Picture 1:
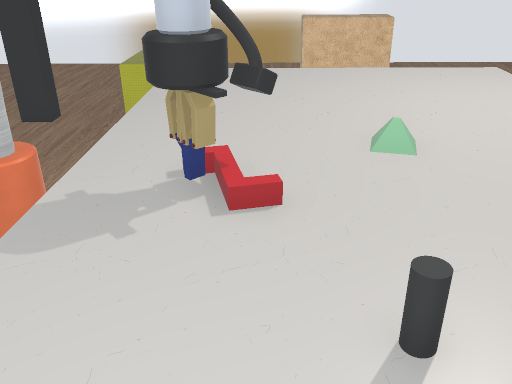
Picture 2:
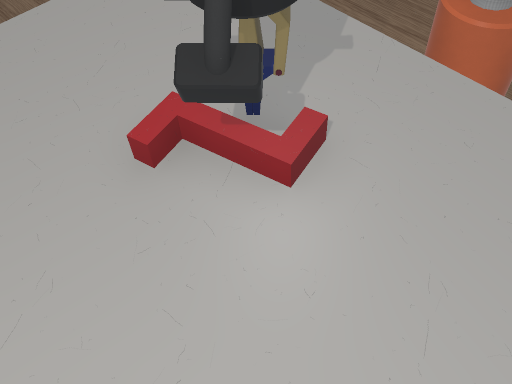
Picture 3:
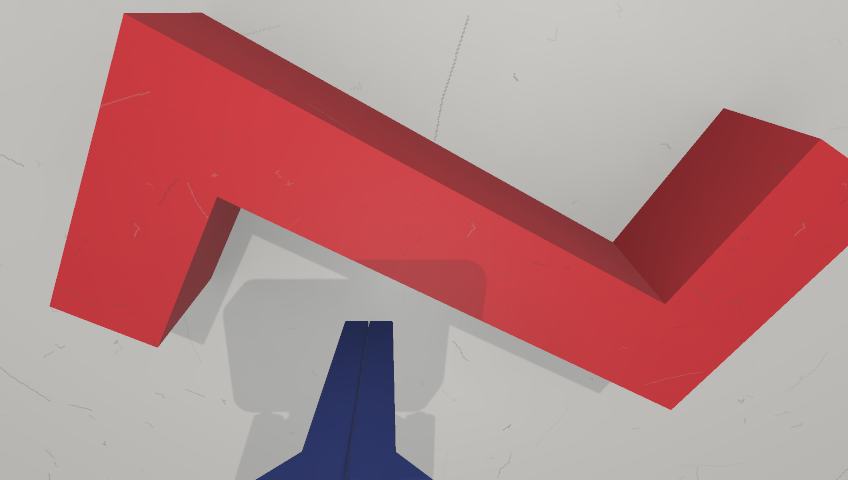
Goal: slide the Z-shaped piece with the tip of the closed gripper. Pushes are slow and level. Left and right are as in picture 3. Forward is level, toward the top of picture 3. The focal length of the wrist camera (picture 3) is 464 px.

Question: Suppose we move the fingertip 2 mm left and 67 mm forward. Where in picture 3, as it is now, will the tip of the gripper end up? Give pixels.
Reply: (337, 28)

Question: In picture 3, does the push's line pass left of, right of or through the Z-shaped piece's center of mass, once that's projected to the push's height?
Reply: Left of it

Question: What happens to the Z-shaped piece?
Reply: It slides, and turns clockwise by about 30° (seen from above).

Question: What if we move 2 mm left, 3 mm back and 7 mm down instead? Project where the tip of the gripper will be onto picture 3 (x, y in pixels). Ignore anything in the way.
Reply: (367, 347)

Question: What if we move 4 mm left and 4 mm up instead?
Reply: (352, 371)
